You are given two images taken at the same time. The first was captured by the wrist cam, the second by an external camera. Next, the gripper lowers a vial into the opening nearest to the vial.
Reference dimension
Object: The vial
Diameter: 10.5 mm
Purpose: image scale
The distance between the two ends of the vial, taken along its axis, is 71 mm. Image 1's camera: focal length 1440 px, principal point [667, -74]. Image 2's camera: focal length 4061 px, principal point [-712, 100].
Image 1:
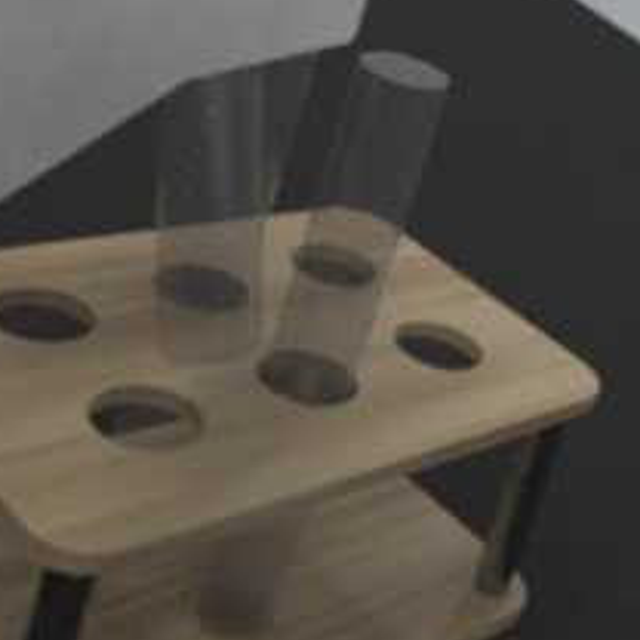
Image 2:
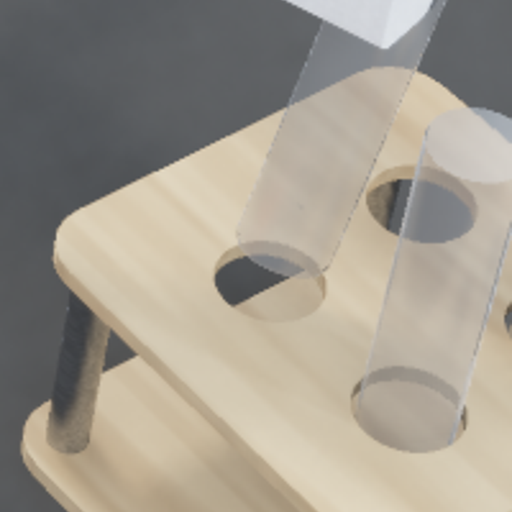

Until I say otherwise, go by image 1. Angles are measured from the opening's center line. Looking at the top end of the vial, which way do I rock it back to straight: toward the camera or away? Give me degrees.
Toward the camera, 12°
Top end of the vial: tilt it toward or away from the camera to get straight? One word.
toward
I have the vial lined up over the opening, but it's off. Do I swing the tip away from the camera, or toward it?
Away from the camera.
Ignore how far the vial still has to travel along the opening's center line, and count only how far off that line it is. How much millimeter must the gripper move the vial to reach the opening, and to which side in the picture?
4.4 mm to the left
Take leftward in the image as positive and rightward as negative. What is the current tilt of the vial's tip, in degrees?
-17°
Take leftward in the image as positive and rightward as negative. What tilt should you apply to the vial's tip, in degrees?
17°
